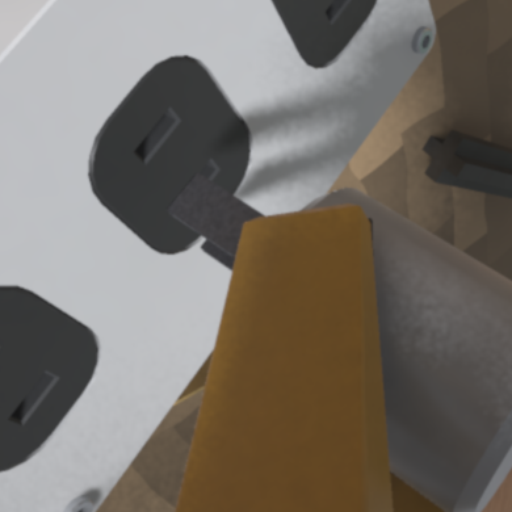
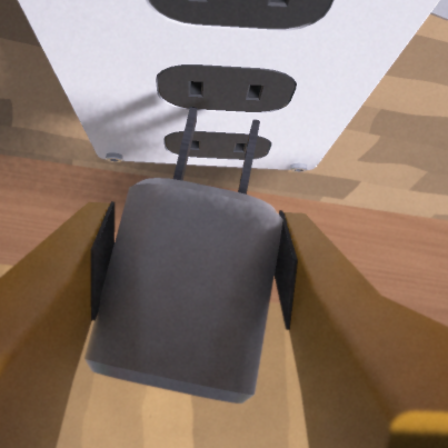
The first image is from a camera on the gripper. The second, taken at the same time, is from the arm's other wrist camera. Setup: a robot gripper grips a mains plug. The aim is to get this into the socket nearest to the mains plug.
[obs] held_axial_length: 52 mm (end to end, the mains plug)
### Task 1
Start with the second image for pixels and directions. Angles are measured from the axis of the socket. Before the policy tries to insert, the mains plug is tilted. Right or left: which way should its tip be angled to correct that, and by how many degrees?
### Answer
Left, 9 degrees
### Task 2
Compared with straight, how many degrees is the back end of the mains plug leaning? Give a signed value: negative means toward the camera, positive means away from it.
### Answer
-2°
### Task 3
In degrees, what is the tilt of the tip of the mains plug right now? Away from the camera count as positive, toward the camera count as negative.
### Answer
+2°
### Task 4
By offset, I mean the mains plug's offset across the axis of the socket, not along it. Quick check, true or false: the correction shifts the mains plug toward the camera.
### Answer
False
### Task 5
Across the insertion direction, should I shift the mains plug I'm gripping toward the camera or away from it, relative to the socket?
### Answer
I should shift it away from the camera.
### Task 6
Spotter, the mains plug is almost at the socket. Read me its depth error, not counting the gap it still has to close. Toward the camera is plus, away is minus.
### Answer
+5.2 mm
